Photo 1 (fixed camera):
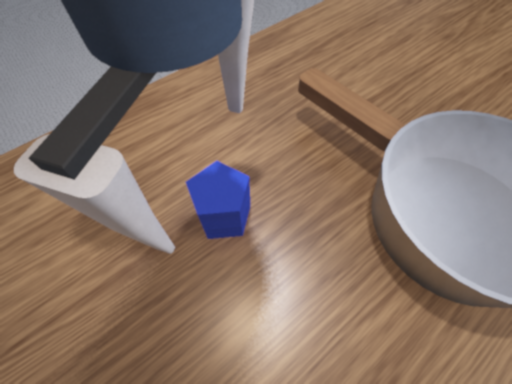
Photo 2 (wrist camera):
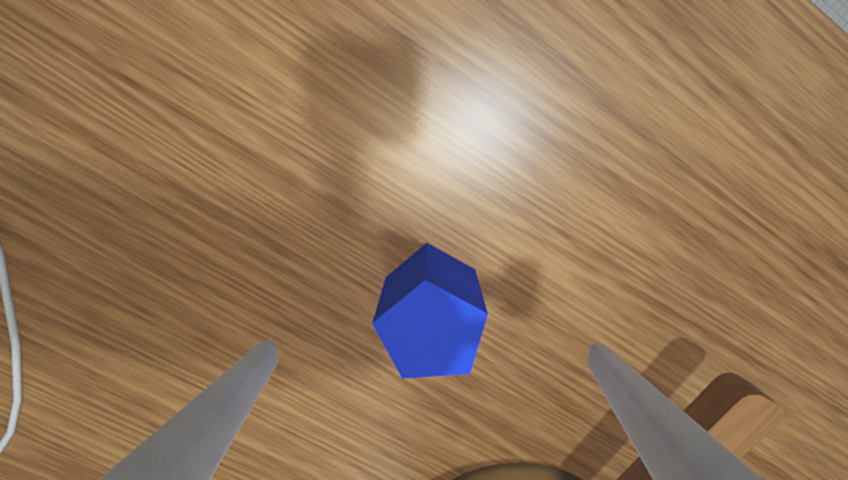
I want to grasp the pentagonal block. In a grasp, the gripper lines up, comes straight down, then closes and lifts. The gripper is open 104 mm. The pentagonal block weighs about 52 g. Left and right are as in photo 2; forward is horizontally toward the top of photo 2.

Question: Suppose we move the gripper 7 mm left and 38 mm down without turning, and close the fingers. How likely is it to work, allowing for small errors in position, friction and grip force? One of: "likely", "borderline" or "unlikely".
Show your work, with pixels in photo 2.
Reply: Open fingertips: [294, 299] and [537, 300]
Their height above the table: 27 mm
Way in: clear.
The fingers overlap it by 18 mm from their tips.
Width at the pads: 43 mm
Once gripped, the pads press on it head-on.
Weight: about 52 g
Center of mass: [431, 308], 6 mm horizontally from the middle of where it's gripped
The pads can hold that.
Answer: likely
